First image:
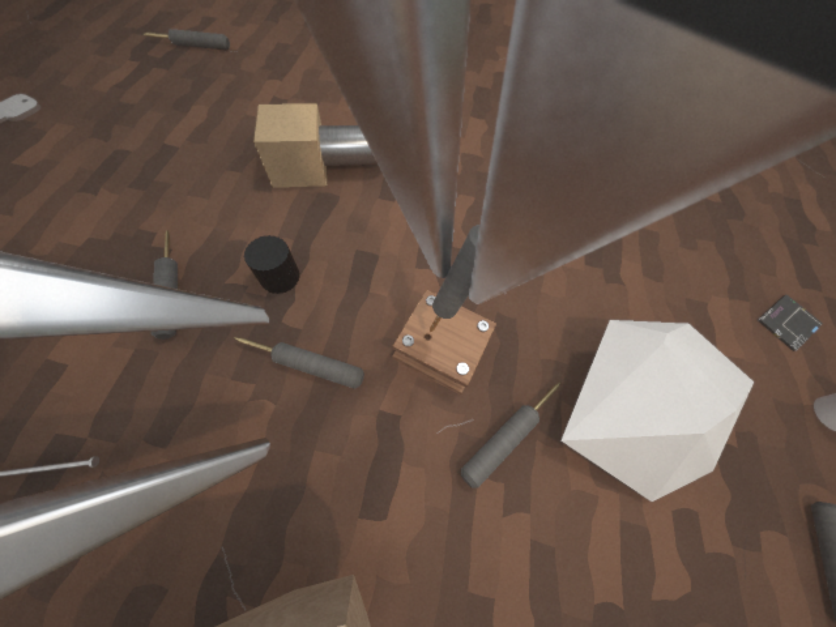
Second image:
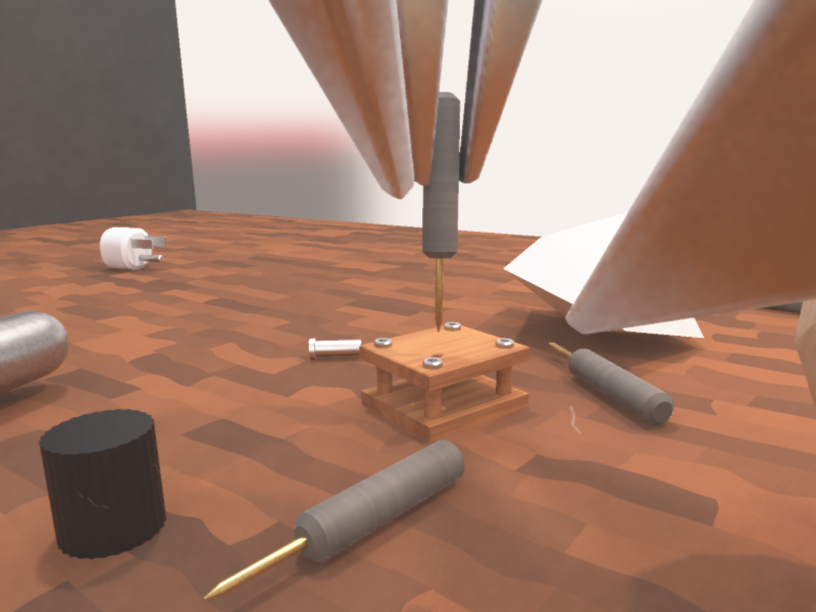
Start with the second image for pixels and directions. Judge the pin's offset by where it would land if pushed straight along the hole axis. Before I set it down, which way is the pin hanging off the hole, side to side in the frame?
Right
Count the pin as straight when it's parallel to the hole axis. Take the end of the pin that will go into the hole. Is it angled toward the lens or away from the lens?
Toward the lens
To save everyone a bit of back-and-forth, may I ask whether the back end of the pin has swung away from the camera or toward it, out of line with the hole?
Away
